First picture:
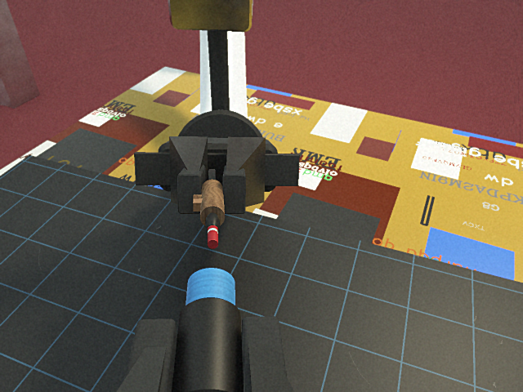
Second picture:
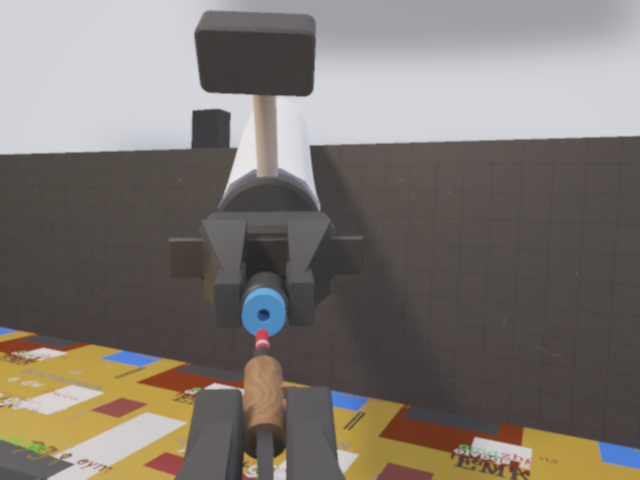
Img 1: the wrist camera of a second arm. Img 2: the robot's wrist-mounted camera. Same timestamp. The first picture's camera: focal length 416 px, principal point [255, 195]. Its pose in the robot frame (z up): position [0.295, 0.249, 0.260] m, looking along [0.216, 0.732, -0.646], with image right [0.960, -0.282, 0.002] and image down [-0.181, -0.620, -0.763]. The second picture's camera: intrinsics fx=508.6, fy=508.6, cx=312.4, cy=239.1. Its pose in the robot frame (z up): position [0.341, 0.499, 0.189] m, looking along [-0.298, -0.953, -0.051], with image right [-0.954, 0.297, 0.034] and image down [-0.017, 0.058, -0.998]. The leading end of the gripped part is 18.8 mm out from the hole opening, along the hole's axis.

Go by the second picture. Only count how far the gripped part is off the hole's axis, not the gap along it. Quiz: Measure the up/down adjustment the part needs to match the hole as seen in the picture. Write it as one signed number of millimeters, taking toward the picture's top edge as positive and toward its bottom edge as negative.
+1.0 mm

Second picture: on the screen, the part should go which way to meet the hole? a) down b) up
b

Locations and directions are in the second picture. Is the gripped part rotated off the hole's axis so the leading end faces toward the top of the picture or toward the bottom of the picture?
Up

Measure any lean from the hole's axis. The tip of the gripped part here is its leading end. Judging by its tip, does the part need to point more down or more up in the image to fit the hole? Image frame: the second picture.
down

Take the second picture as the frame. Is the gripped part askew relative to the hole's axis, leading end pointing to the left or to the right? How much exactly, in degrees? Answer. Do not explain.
2° left

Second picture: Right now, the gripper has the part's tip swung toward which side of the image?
Left

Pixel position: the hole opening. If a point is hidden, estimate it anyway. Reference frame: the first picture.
[211, 284]

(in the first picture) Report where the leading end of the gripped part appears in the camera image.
[212, 244]

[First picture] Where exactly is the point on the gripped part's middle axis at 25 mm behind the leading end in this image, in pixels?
[212, 211]

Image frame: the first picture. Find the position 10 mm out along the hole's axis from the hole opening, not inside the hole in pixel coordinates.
[212, 260]

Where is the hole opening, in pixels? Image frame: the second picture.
[263, 315]

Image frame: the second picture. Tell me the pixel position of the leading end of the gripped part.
[262, 334]

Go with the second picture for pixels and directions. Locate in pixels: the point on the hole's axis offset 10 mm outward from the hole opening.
[262, 323]

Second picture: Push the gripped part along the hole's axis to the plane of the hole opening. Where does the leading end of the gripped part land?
[263, 318]

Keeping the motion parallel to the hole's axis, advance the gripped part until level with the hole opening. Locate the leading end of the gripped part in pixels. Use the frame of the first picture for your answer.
[211, 286]

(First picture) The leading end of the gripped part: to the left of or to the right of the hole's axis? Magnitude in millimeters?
0.1 mm right
